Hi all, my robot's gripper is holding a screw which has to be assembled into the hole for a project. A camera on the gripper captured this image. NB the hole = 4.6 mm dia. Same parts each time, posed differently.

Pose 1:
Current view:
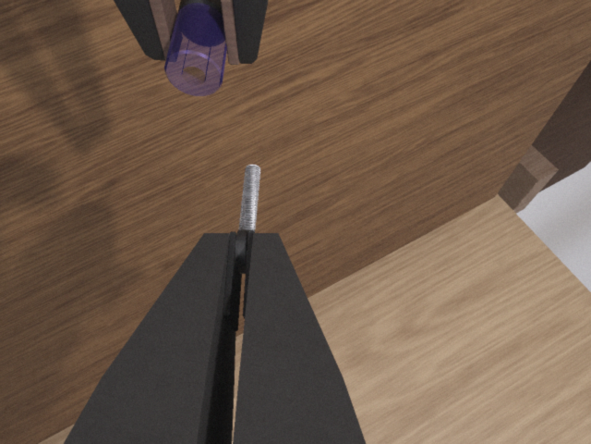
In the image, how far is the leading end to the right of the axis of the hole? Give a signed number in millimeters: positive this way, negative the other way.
15.2

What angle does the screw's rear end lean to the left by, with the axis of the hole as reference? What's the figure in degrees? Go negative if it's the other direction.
1

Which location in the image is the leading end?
(252, 168)

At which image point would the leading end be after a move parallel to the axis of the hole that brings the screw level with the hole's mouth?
(253, 162)

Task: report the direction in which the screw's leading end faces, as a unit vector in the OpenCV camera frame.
[0.03, -0.88, 0.48]

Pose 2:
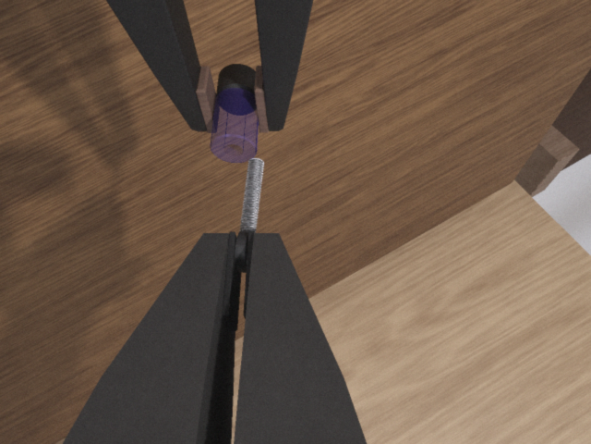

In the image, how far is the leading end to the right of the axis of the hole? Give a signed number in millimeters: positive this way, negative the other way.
5.7

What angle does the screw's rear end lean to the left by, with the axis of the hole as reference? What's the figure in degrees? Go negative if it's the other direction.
3

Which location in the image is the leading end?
(256, 161)

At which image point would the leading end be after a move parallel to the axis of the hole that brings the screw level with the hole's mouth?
(256, 160)

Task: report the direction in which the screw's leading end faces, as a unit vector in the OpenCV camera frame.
[0.08, -0.94, 0.33]

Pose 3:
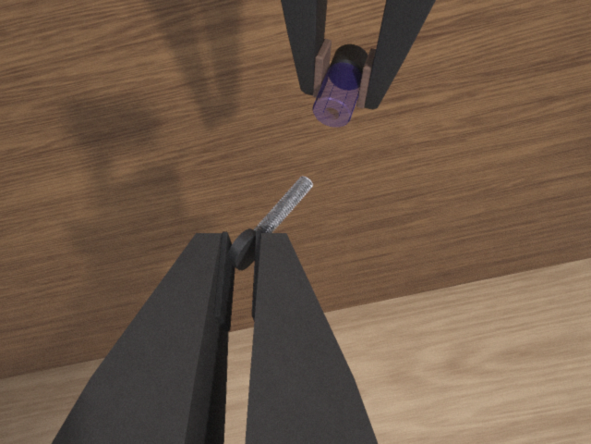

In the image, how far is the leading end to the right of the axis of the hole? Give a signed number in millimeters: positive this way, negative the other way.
0.4

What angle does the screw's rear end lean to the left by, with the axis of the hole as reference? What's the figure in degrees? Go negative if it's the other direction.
19

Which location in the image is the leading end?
(306, 181)

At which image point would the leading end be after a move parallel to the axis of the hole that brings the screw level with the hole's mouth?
(333, 111)

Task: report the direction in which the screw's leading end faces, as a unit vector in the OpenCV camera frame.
[0.61, -0.71, 0.36]

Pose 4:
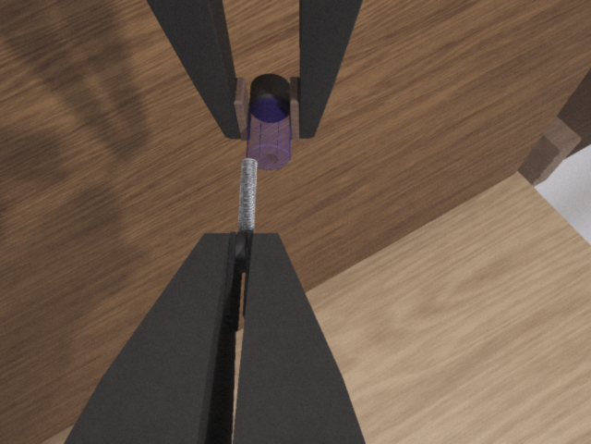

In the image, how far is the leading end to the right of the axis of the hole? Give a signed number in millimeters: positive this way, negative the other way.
-4.7

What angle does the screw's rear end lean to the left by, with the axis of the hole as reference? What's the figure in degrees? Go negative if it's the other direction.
0

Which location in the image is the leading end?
(249, 161)

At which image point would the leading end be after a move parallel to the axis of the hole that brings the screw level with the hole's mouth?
(249, 158)

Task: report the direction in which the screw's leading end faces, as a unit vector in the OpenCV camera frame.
[0.00, -0.94, 0.34]

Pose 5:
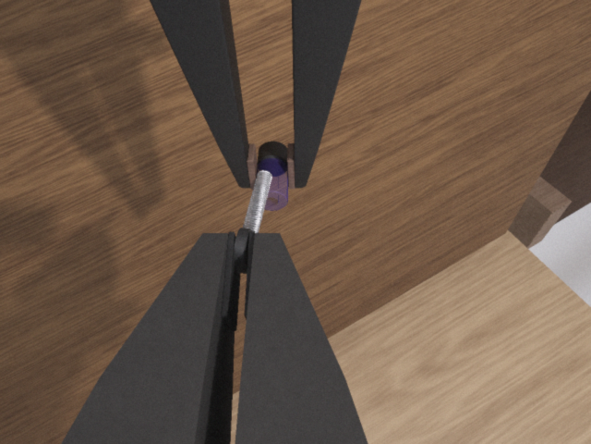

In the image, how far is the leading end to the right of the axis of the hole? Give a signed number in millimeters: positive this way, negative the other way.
-2.3

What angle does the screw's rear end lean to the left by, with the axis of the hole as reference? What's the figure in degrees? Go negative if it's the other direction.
9

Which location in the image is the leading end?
(264, 175)

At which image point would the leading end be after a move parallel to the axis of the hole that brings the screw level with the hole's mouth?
(266, 144)

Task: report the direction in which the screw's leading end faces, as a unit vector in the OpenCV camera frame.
[0.15, -0.81, 0.57]

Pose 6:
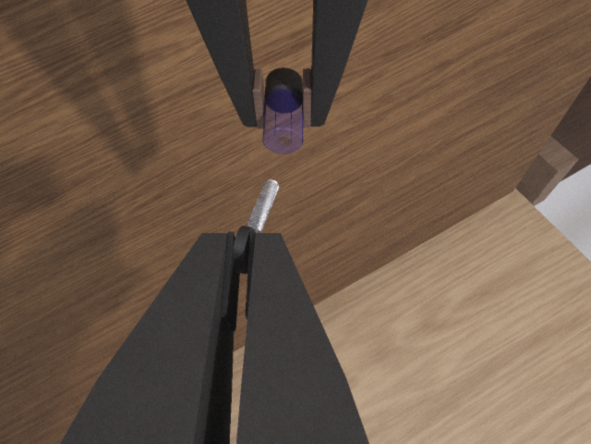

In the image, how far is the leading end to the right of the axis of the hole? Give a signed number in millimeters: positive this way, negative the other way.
-2.7

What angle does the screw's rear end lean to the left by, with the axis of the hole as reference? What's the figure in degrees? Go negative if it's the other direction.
14

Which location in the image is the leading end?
(271, 185)

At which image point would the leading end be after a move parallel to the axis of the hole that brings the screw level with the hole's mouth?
(273, 150)

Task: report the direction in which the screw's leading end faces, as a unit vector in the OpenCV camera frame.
[0.22, -0.70, 0.68]

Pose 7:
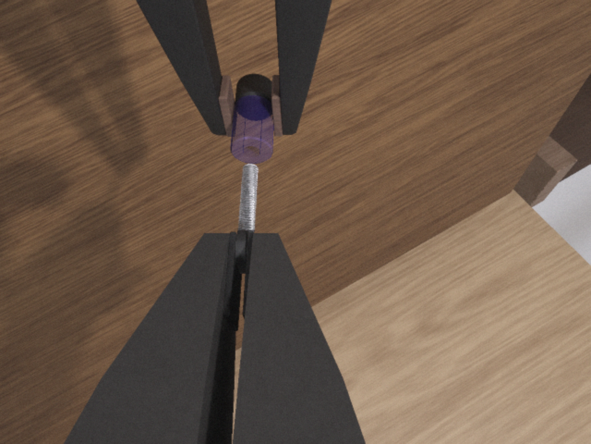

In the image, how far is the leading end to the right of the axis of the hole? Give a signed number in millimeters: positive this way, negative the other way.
0.0

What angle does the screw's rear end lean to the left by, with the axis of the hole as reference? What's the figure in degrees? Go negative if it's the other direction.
0

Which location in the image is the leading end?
(250, 168)

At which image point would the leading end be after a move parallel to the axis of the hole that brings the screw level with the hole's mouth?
(251, 151)

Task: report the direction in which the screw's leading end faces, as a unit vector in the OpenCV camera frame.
[0.00, -0.88, 0.47]

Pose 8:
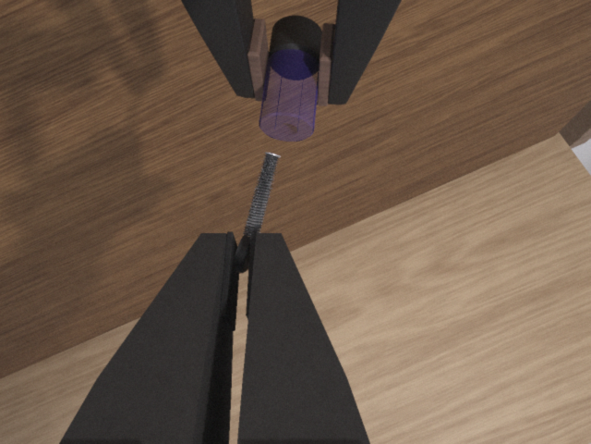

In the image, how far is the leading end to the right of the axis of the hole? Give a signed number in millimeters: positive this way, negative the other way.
-2.2

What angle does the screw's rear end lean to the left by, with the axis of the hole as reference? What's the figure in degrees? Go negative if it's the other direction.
8

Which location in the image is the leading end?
(272, 153)

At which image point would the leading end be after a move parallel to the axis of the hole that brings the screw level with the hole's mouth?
(273, 148)

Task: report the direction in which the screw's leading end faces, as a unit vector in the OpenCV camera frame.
[0.27, -0.96, -0.13]
